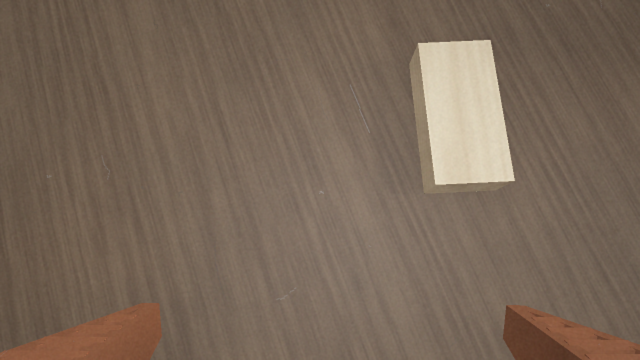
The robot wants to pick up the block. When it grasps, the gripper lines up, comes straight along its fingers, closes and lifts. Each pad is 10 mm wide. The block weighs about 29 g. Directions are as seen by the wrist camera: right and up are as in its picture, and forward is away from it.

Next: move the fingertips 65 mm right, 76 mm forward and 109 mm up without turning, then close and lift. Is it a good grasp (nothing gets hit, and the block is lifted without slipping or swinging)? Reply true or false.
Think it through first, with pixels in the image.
Open fingertips: (366, 26) and (566, 27)
Their height above the table: 27 mm
Way in: clear.
Between the pads: nothing. They close 12 mm to the side of it.
Answer: false

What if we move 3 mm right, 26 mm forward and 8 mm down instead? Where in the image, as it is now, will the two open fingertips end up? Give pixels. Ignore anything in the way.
(200, 315) and (476, 317)
